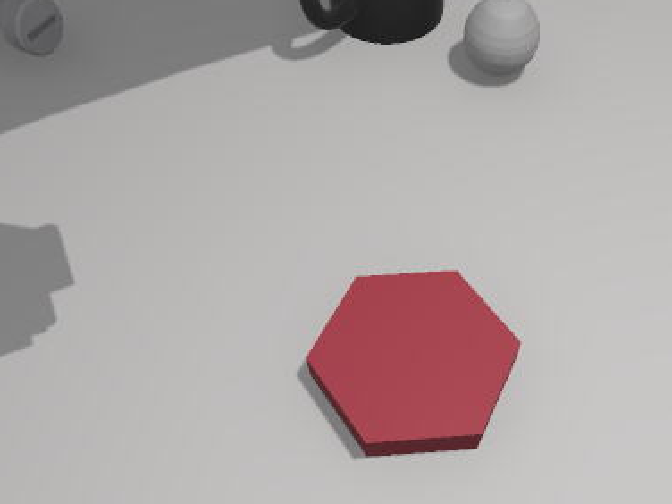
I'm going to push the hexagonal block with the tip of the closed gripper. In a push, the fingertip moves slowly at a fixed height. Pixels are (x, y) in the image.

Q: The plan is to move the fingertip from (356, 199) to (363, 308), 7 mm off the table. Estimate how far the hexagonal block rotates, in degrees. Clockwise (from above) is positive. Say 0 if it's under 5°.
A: -16
